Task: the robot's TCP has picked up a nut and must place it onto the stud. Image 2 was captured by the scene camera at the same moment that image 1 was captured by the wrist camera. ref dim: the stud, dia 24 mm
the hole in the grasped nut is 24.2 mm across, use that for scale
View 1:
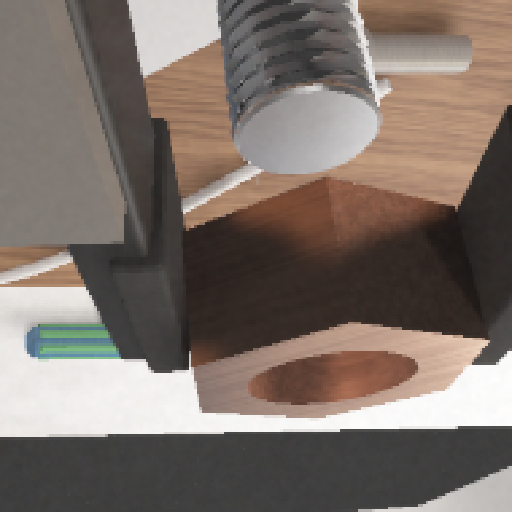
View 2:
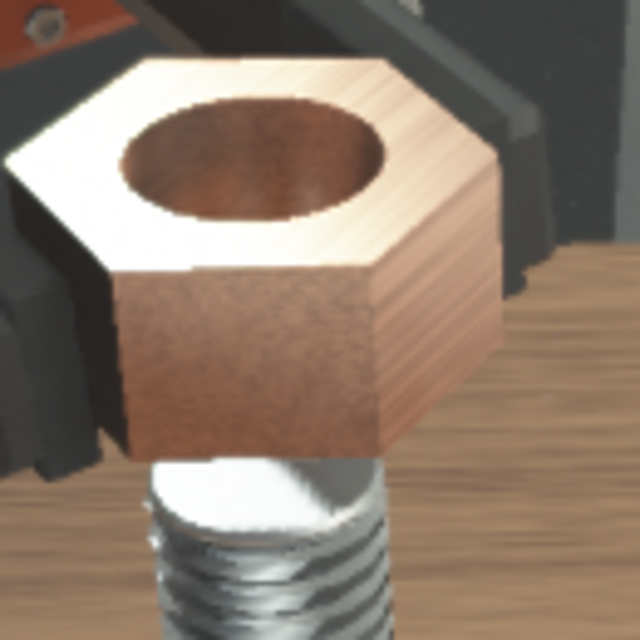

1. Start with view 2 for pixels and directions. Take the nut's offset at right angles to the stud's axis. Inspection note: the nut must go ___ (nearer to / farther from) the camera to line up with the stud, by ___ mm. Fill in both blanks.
Farther from, 6 mm
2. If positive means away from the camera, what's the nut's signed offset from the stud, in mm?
-6 mm
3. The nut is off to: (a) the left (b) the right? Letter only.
b
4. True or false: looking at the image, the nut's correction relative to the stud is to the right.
False
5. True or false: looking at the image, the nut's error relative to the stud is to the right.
True
